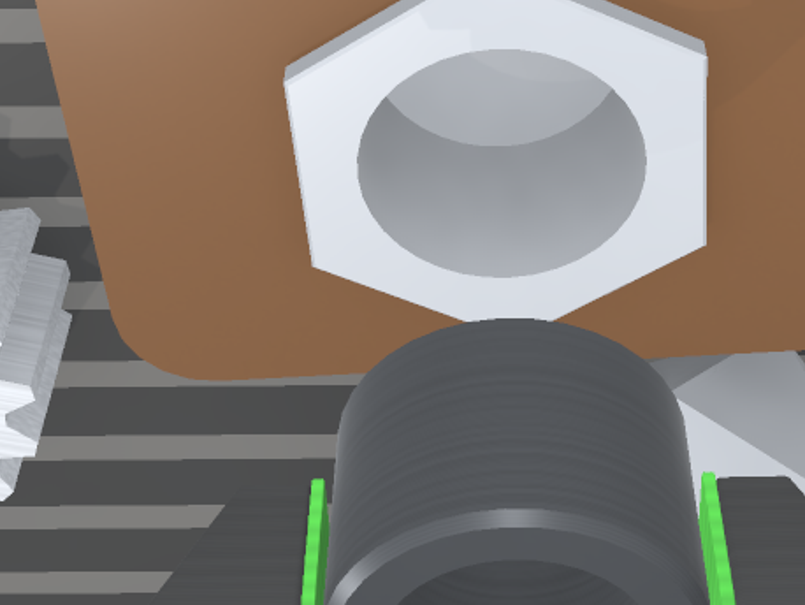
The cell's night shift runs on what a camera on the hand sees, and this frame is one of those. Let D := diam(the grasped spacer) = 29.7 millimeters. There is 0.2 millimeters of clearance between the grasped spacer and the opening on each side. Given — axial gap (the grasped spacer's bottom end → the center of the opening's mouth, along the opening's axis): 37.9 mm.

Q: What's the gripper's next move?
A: It's lined up and straight, so push it straight in.
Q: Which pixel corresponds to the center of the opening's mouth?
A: (501, 168)
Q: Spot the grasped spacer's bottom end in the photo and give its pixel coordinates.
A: (511, 447)
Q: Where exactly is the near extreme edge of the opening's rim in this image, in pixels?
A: (497, 49)
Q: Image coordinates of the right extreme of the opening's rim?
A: (646, 163)
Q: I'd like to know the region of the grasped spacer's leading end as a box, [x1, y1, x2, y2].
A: [337, 318, 684, 563]
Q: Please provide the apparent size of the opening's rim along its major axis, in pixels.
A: 289
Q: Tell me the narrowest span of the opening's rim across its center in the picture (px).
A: 227
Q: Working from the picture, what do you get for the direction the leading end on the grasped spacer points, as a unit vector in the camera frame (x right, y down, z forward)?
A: [0.02, -0.53, 0.85]
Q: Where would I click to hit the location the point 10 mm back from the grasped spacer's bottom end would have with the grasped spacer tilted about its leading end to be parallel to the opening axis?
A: (515, 542)
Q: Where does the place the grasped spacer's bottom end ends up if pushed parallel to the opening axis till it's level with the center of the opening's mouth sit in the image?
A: (501, 168)
